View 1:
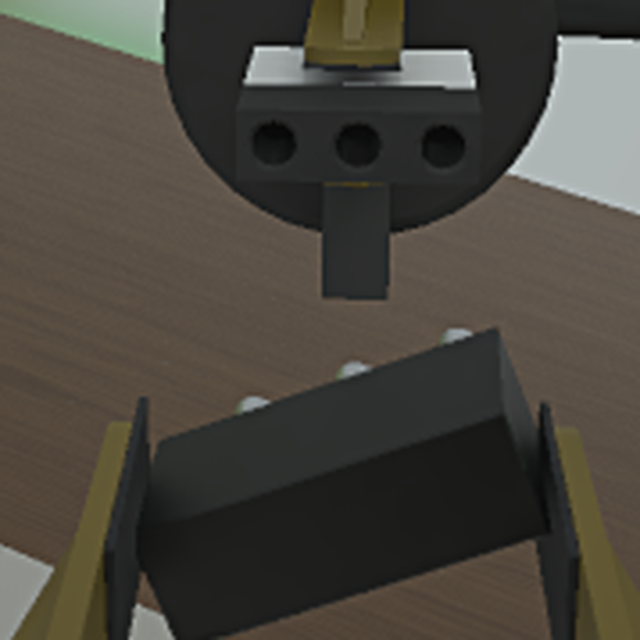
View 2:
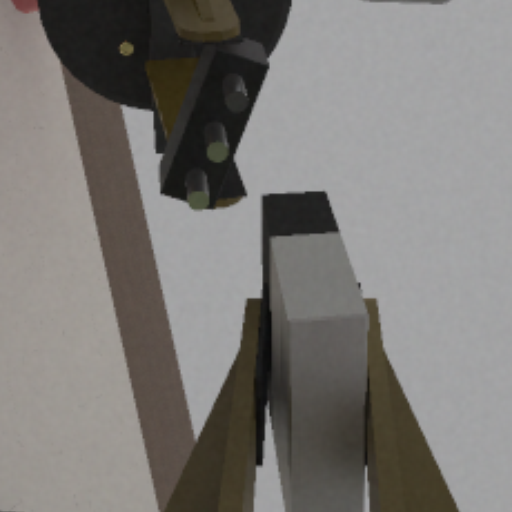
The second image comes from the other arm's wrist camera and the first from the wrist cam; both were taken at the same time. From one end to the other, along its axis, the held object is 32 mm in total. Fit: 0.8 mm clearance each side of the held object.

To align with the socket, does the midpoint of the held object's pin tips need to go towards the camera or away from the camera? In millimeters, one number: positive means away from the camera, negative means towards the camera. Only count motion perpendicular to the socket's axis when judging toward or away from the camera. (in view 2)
2.0
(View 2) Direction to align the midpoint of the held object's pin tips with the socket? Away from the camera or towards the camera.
away
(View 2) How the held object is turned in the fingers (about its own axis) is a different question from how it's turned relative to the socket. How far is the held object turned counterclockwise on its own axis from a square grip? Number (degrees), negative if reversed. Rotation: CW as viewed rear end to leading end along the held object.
22
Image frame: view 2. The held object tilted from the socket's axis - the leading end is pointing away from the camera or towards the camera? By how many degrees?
towards, 2°
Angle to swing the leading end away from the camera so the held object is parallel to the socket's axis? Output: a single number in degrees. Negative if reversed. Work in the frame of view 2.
2
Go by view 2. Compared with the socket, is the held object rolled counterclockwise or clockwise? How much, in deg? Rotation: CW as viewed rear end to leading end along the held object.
counterclockwise, 22°
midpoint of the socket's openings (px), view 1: (358, 147)
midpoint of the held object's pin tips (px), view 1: (355, 382)
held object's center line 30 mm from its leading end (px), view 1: (339, 521)
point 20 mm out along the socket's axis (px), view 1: (356, 192)
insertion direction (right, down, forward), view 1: [0.02, -0.21, 0.98]
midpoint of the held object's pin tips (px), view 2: (217, 151)
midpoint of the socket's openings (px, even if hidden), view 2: (293, 287)
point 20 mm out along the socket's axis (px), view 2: (280, 231)
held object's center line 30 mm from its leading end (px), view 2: (210, 107)
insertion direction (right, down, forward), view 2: [0.14, 0.30, -0.94]
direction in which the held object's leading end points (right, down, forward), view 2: [0.14, 0.27, -0.95]
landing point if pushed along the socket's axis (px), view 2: (236, 287)
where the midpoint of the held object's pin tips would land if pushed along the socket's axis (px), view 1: (361, 211)
